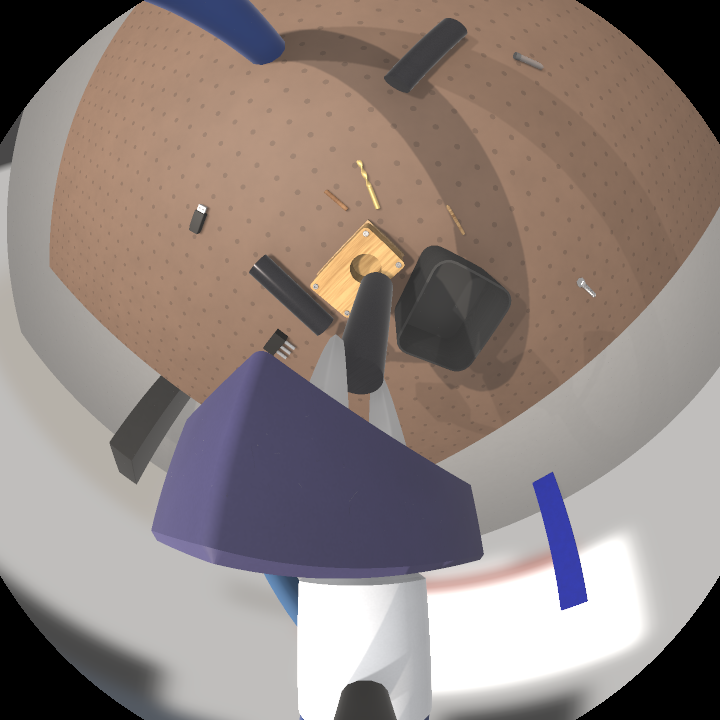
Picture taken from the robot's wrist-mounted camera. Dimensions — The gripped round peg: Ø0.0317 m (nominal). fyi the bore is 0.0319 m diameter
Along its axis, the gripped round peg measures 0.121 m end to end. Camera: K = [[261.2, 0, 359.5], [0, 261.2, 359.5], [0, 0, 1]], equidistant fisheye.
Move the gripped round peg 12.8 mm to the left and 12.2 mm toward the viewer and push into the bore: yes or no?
No. Tilt the gripped round peg's back end 3° to the right and 6° toward the viewer, pivoting on its leading end. Then make that move, and slide it straight in.

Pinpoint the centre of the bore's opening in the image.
(365, 269)

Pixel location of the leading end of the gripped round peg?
(376, 287)

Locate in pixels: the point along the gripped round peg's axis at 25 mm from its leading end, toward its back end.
(373, 299)

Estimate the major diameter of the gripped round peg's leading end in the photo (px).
33 px

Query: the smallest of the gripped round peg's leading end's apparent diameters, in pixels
29 px

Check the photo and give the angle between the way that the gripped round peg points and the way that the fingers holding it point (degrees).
9°

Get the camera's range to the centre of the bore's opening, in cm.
26.6 cm

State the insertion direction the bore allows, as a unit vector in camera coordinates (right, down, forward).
[0.08, -0.58, 0.81]

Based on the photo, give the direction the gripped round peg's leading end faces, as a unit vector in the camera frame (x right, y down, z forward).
[0.15, -0.66, 0.74]

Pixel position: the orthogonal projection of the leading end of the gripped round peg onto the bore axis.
(364, 273)

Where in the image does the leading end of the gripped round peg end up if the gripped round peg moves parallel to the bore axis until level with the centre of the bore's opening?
(376, 281)

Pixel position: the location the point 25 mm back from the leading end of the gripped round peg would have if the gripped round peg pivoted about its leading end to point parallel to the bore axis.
(375, 296)
